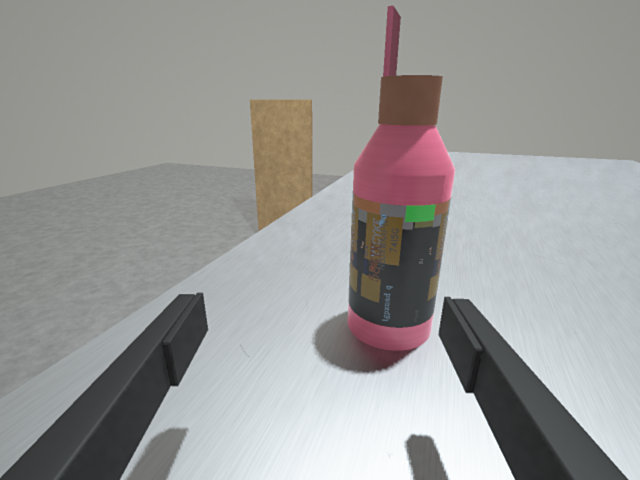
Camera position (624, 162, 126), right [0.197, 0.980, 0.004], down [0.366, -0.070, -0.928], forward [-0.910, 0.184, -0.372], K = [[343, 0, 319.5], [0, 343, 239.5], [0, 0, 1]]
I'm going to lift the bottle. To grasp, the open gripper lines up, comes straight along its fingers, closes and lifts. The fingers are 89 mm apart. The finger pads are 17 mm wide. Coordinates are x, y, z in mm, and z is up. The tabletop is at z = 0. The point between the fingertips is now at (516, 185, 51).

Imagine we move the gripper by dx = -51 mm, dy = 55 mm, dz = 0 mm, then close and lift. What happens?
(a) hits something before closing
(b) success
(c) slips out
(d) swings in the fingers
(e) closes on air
b

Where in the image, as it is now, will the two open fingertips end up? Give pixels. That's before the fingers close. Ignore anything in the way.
(320, 248) and (484, 250)
